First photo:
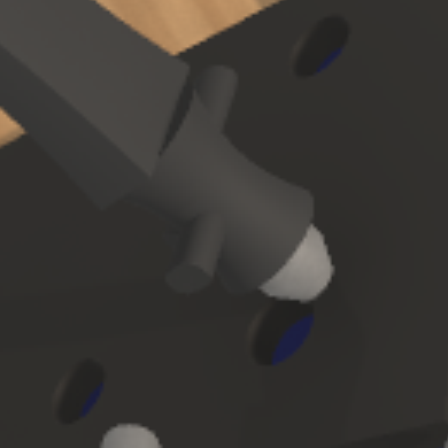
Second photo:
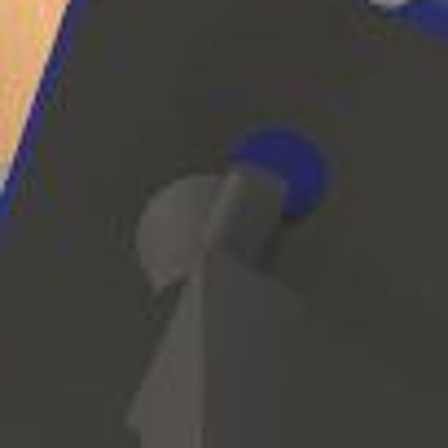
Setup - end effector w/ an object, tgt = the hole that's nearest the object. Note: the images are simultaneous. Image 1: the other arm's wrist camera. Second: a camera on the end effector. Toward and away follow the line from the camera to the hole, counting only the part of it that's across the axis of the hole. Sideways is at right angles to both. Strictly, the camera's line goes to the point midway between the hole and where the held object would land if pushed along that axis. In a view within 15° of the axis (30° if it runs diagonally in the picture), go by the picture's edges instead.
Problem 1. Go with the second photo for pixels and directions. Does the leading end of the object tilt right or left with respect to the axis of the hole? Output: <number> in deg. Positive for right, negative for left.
-7
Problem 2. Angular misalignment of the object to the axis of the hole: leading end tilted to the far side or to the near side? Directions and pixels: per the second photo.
near side
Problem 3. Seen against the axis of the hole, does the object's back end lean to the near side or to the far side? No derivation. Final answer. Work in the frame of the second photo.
far side
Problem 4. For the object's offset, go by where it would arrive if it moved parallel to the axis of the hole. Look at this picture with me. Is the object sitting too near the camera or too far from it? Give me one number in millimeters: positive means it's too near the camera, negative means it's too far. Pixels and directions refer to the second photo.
-3.7 mm
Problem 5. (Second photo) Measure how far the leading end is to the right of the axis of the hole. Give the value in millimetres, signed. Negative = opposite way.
-6.0
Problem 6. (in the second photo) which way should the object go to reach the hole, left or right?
right
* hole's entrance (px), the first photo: (279, 328)
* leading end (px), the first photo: (315, 281)
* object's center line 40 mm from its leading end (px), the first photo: (46, 52)
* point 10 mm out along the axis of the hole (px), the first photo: (227, 285)
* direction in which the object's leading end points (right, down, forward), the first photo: [0.68, 0.47, 0.56]
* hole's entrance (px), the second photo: (276, 181)
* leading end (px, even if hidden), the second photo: (210, 203)
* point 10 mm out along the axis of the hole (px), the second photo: (270, 213)
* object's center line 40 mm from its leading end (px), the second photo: (210, 431)
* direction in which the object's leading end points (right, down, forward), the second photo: [0.00, -0.68, 0.74]
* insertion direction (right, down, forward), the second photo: [0.09, -0.54, 0.84]
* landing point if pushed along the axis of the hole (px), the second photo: (211, 201)
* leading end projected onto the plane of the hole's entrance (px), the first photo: (318, 284)
